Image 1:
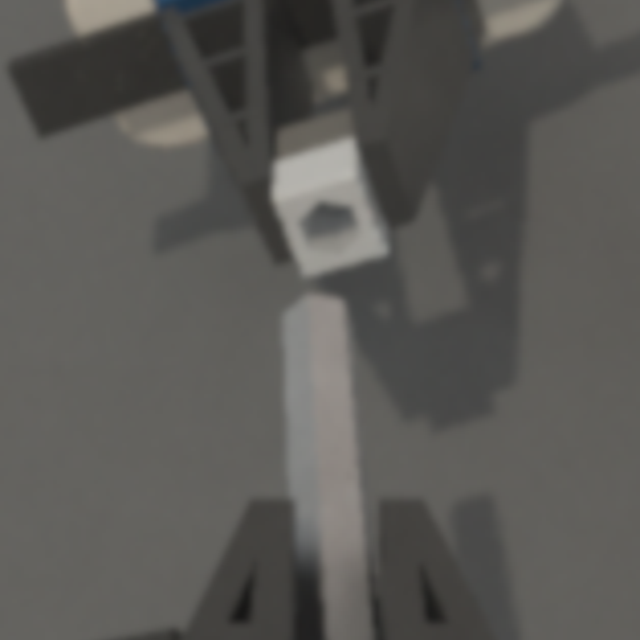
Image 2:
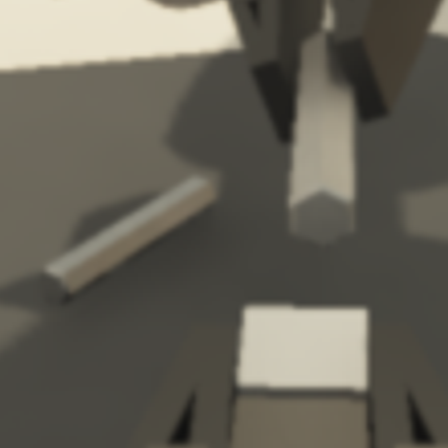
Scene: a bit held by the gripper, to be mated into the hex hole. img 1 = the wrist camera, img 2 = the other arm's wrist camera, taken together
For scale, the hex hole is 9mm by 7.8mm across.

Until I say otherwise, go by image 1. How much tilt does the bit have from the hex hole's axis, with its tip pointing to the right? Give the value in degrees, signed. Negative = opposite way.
-3

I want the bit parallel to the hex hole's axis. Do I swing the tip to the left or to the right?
right

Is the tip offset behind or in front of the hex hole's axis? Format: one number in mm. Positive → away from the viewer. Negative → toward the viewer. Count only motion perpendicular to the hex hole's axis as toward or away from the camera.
-0.4

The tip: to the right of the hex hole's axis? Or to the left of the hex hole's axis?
left

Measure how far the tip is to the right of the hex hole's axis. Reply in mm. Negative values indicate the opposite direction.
-1.5

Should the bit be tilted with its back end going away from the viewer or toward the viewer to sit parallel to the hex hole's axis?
toward

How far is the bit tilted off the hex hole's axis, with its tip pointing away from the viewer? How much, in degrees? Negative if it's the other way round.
-8
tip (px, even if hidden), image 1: [317, 317]
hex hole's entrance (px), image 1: [330, 227]
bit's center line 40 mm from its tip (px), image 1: [335, 590]
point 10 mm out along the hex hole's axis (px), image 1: [330, 264]
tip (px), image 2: [322, 218]
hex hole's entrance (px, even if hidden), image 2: [305, 357]
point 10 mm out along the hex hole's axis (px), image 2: [308, 294]
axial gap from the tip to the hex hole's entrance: 23.1 mm
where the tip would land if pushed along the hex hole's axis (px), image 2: [317, 351]
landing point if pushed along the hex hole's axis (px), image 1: [319, 225]
